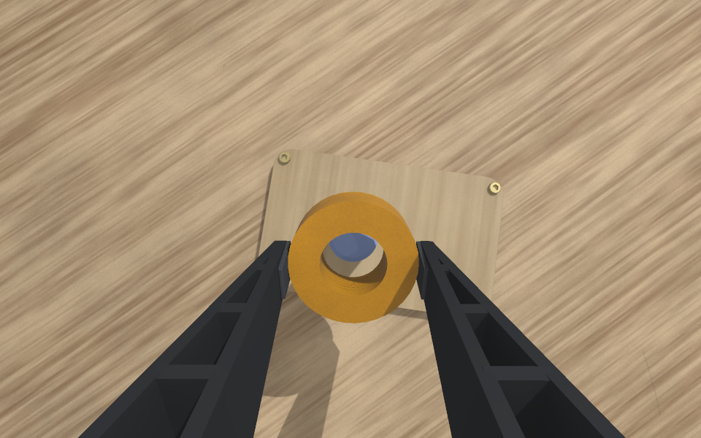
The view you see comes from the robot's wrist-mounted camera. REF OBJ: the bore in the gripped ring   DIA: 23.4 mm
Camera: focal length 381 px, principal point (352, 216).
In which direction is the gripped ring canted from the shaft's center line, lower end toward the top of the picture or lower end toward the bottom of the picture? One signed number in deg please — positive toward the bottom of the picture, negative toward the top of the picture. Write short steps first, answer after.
Lower end at (353, 249)
10 mm back along its center line: (353, 258)
If it were straight, that would be at (353, 249)
The difference has a component of 9.7 px toward the bottom of the picture
At about 2.79 px/mm, that's 9.7 / 2.79 = 3.5 mm
Its back end leans asin(3.5 / 10) = 20° that way, so its lower end points toward the top of the picture
Final answer: -20

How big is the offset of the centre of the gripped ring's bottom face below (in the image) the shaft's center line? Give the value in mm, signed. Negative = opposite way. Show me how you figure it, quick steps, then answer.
Lower end at (353, 249), shaft at (353, 236)
Gap along the axis ≈ 9.0 mm
Pushed straight on, it lands at (353, 249)
Its miss has a component of 12.6 px toward the bottom of the picture
Scale that way ≈ 2.45 px/mm
Offset = 12.6 / 2.45 = 5.1 mm
Final answer: 5.1

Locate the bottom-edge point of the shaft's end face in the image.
(353, 257)

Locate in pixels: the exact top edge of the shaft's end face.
(353, 215)

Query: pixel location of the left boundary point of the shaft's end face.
(332, 236)

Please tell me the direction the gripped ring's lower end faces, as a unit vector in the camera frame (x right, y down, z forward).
[-0.01, -0.26, 0.96]

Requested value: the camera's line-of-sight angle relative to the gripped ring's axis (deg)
20°

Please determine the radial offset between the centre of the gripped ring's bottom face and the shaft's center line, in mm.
5.1 mm

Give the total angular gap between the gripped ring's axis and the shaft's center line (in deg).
20°
